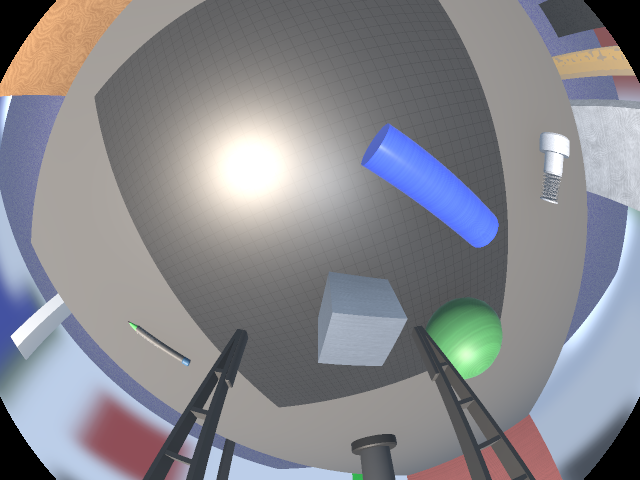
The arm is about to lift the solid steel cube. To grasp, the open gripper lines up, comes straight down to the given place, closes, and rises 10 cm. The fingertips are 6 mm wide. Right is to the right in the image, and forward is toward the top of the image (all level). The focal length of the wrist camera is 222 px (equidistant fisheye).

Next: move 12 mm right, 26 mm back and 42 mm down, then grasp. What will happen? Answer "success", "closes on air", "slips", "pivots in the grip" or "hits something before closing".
success

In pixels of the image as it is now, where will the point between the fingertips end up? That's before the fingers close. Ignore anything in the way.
(344, 319)
